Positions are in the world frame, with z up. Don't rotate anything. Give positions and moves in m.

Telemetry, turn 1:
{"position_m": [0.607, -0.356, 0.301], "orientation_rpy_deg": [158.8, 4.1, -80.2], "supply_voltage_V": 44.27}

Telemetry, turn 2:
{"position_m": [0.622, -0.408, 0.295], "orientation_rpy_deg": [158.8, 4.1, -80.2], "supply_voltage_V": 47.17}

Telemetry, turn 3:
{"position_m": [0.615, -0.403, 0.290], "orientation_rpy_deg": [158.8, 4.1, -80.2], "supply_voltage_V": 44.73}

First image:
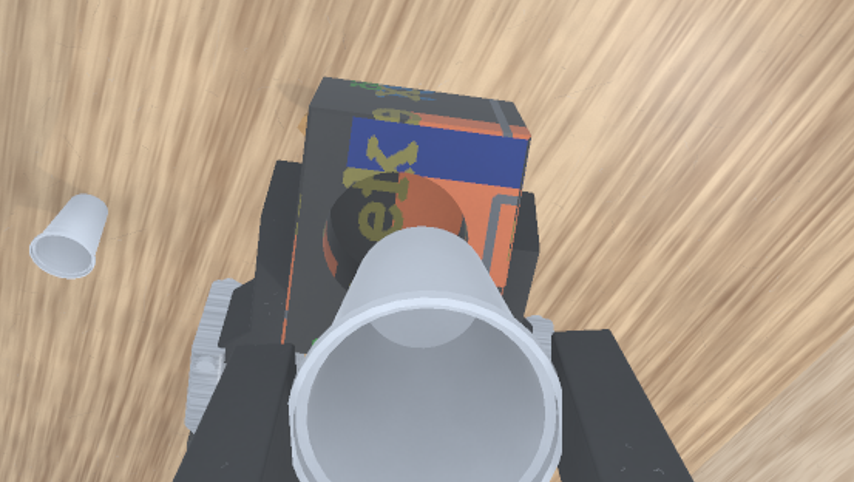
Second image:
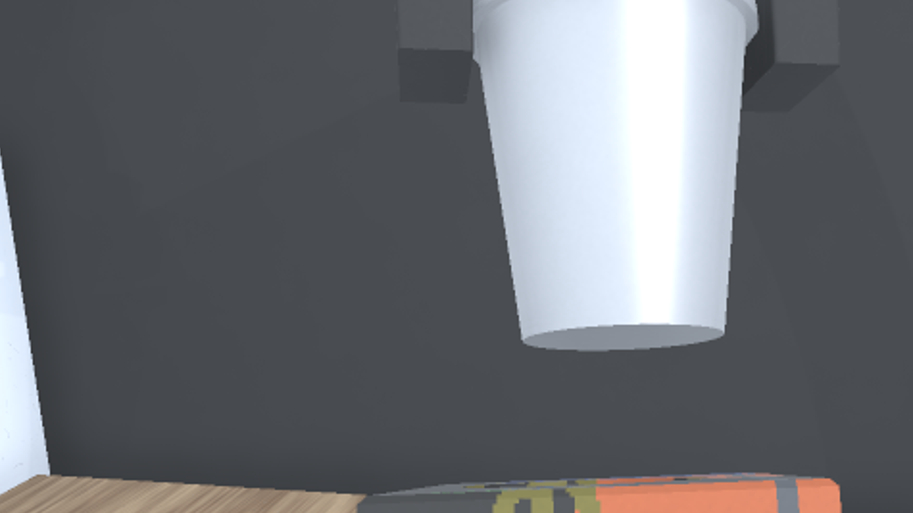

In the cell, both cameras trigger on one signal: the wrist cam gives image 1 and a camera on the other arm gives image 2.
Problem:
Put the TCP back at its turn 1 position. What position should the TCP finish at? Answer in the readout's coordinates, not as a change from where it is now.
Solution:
[0.607, -0.356, 0.301]
